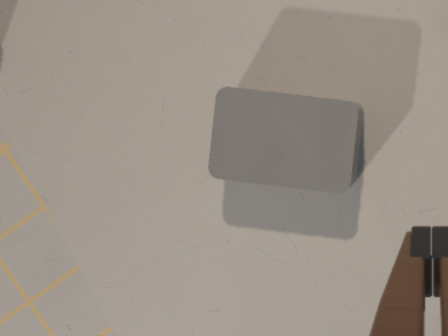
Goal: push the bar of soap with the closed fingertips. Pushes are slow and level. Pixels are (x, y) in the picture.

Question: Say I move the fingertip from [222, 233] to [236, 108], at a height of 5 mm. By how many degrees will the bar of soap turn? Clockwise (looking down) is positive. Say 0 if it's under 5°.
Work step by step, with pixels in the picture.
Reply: In the picture, it goes mostly up.
The center of mass is at [288, 138].
The push's line passes left of the center of mass.
Pushing up, left of the center of mass, turns it clockwise.
Answer: 42
